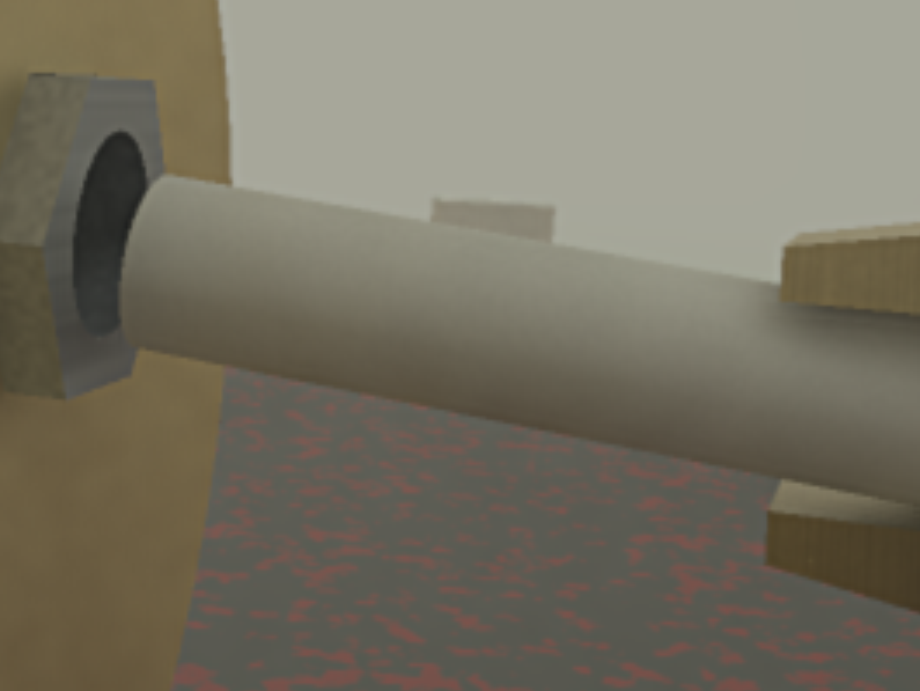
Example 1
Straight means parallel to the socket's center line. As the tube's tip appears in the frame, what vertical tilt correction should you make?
Tip tilted down
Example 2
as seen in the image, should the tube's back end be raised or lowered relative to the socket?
it should be raised.
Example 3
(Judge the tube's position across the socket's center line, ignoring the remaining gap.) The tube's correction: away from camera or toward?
Toward the camera.
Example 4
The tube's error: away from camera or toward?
Away from the camera.
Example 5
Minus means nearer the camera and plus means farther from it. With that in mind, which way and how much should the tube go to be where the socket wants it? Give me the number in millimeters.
-3.4 mm
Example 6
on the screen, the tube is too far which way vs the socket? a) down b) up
a
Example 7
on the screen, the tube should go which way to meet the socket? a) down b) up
b
